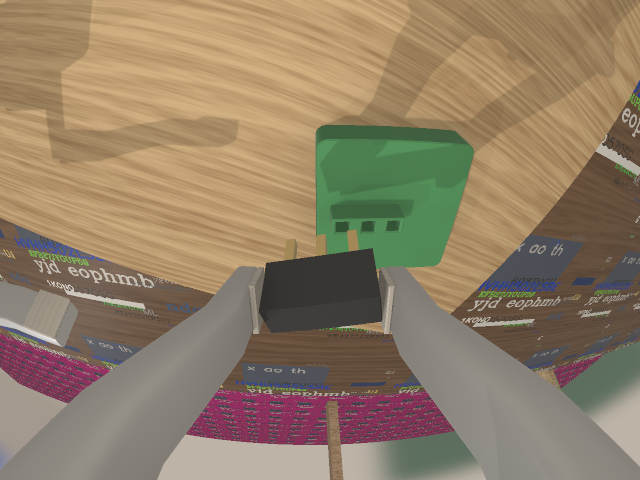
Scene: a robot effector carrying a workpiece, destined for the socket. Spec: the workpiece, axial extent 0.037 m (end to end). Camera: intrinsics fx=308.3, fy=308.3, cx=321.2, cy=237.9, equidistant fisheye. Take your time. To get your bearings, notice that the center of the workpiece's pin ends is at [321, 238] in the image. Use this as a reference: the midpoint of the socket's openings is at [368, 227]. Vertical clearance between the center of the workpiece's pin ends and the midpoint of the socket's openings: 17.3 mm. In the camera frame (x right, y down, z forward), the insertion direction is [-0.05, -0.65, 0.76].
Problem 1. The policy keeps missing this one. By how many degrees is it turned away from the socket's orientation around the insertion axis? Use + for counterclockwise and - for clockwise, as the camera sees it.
11°
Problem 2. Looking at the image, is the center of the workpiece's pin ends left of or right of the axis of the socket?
left
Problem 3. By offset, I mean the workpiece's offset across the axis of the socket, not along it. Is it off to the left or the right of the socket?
left
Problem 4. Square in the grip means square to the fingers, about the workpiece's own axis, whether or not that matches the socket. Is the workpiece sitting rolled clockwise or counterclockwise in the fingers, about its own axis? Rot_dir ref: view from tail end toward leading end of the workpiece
counterclockwise
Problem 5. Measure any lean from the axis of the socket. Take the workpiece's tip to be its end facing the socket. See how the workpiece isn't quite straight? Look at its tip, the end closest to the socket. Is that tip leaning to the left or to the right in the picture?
Right
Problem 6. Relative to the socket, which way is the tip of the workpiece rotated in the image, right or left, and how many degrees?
Right, 3 degrees
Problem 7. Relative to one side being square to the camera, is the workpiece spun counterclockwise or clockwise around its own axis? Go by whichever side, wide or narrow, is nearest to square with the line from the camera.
counterclockwise
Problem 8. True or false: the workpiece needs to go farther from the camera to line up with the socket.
True
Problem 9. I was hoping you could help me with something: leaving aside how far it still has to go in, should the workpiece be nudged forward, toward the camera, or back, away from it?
back
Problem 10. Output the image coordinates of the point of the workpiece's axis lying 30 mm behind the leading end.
[321, 299]
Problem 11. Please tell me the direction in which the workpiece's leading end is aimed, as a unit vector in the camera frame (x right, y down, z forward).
[0.00, -0.66, 0.75]
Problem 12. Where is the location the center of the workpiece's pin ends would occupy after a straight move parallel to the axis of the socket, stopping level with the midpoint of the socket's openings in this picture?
[319, 212]
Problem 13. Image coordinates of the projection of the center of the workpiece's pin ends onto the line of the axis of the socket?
[375, 253]
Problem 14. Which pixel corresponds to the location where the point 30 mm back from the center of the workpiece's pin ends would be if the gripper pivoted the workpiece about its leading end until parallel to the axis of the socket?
[326, 298]
